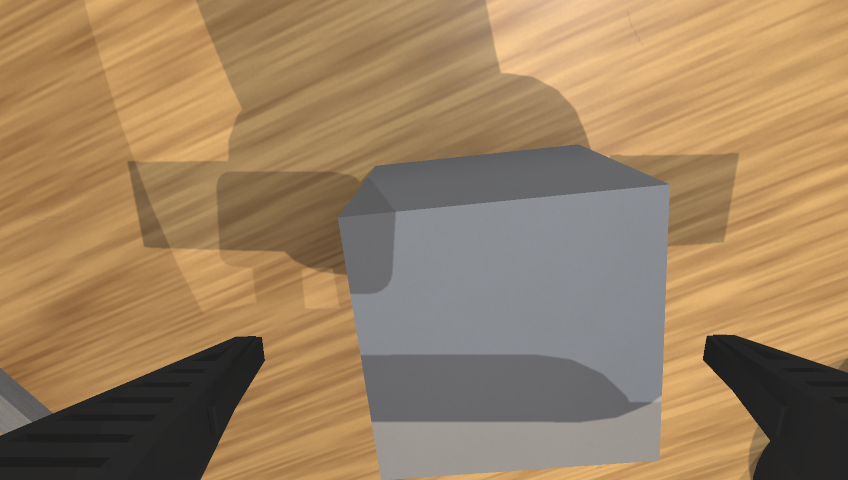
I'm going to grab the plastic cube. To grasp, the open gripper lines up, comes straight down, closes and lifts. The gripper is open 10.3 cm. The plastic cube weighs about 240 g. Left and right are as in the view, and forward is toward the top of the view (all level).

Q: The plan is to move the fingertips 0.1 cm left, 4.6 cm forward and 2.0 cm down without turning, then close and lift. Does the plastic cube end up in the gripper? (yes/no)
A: no

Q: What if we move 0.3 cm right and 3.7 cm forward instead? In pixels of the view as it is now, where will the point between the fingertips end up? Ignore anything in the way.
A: (500, 192)

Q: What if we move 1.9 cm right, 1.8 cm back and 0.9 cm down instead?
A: (550, 393)

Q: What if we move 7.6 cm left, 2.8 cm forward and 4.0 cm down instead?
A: (215, 192)
